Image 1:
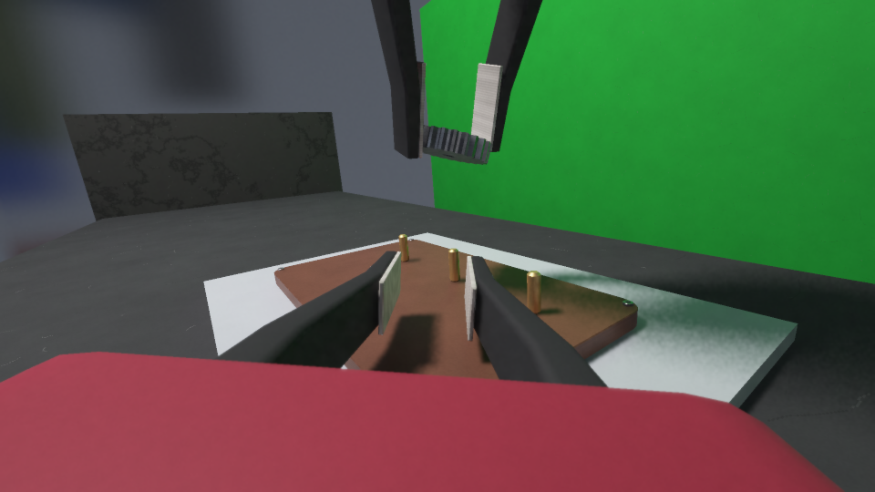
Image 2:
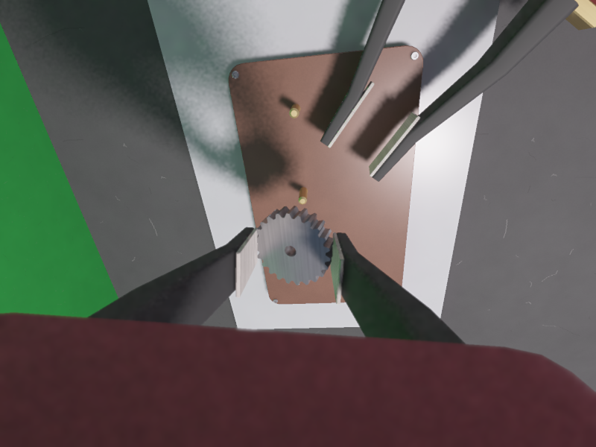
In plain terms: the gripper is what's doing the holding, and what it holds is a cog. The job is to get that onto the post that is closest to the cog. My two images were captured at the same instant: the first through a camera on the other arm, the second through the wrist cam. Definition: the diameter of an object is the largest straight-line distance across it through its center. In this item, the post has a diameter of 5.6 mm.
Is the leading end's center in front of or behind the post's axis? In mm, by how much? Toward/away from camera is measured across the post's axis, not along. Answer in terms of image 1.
0 mm
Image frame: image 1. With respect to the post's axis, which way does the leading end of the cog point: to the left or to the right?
left
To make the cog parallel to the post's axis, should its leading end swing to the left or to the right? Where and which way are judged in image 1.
right
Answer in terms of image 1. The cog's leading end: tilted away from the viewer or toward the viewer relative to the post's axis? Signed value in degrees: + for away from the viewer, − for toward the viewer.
-7
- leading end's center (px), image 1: (448, 155)
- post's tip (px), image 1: (453, 248)
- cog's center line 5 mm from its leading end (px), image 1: (450, 145)
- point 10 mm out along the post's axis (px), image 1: (452, 230)
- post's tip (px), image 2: (302, 201)
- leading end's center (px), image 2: (297, 241)
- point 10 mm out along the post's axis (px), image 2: (301, 208)
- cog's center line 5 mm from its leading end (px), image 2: (293, 246)
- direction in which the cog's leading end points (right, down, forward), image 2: [0.35, -0.42, 0.84]
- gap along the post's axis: 49 mm
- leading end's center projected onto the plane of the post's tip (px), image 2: (301, 201)
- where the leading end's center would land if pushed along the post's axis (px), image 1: (454, 248)
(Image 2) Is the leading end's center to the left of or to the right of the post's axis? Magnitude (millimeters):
left, 1 mm
